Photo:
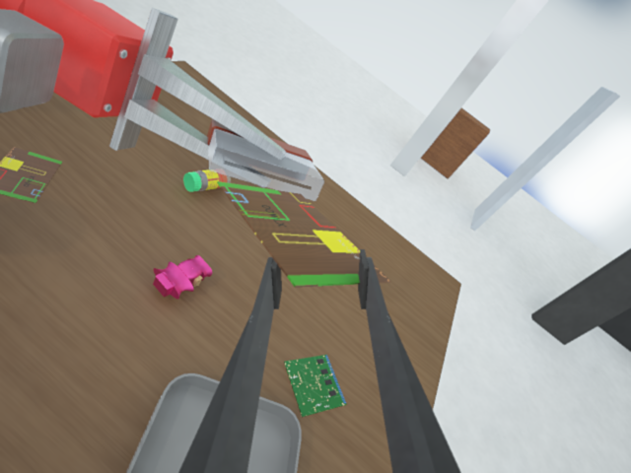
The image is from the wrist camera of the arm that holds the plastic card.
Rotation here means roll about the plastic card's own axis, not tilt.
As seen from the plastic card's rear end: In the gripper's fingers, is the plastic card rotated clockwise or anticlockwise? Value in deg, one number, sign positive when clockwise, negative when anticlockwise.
26
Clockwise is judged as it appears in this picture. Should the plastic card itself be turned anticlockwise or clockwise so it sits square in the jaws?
anticlockwise
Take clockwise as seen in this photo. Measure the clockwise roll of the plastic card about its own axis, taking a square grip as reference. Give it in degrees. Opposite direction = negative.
26
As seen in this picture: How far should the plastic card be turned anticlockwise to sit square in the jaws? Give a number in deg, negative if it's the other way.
26
